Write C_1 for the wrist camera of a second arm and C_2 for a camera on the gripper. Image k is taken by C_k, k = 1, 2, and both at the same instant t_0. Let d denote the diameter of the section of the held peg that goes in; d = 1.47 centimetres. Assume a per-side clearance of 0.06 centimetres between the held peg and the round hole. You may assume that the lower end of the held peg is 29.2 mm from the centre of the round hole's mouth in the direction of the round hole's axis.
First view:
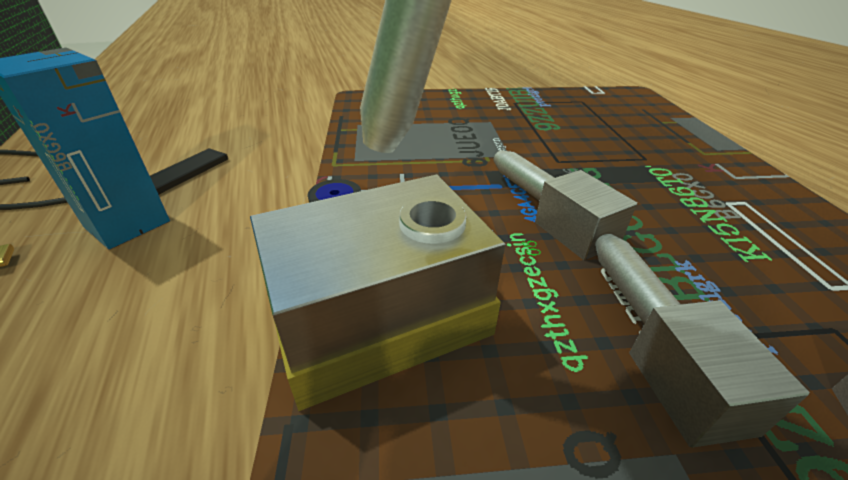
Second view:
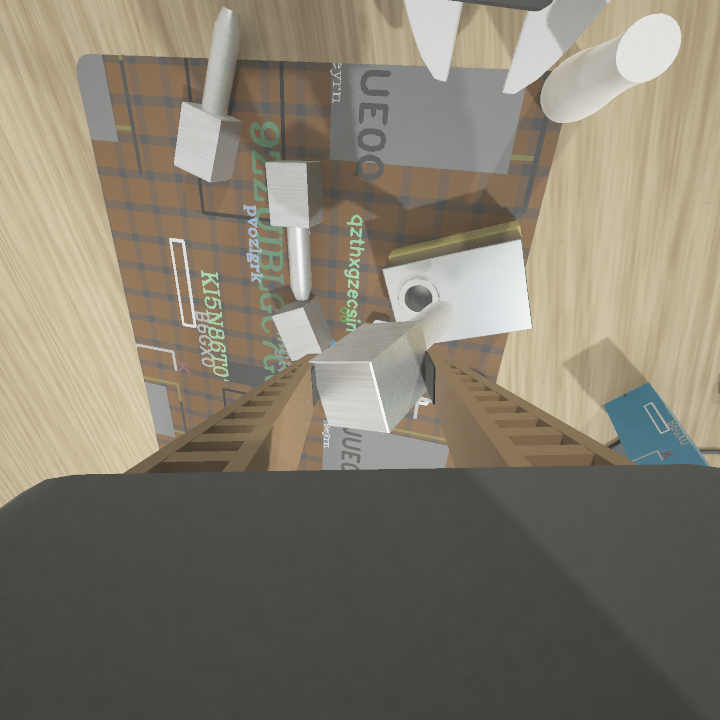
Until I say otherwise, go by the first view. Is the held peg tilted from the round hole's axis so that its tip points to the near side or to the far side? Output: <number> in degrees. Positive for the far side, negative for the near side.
-4
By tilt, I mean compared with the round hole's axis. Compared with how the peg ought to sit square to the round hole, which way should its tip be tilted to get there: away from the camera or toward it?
Away from the camera
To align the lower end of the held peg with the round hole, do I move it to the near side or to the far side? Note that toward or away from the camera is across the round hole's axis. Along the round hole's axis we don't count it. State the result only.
Far side
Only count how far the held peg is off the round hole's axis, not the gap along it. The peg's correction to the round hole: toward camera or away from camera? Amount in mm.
Away from camera, 8 mm.
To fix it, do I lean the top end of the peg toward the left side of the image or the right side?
Left side
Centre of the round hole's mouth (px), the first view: (432, 213)
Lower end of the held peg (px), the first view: (378, 145)
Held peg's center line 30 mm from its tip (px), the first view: (409, 32)
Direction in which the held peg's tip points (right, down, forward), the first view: [-0.31, 0.79, 0.53]
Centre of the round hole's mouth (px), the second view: (418, 298)
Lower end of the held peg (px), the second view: (446, 309)
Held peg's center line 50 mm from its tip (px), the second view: (399, 351)
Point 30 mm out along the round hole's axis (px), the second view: (410, 318)
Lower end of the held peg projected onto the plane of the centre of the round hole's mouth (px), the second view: (450, 290)
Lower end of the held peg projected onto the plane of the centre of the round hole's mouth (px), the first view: (383, 228)
